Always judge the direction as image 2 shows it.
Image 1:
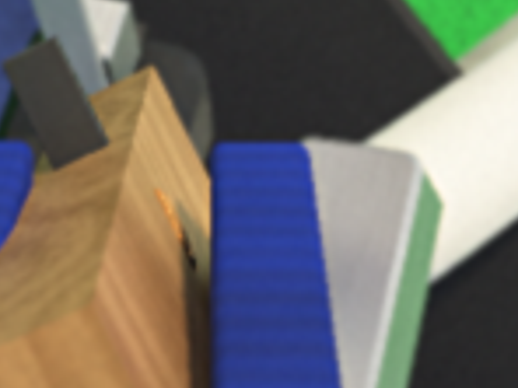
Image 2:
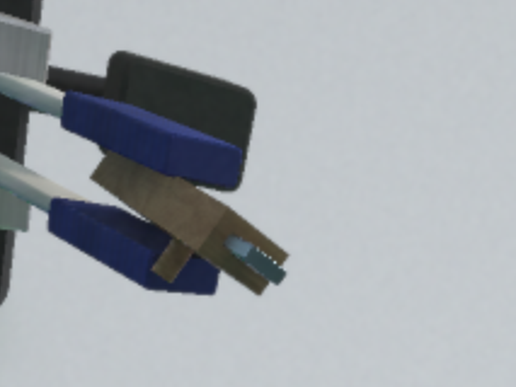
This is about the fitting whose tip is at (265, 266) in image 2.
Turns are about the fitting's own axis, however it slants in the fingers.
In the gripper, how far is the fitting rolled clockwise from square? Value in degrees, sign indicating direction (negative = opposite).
26
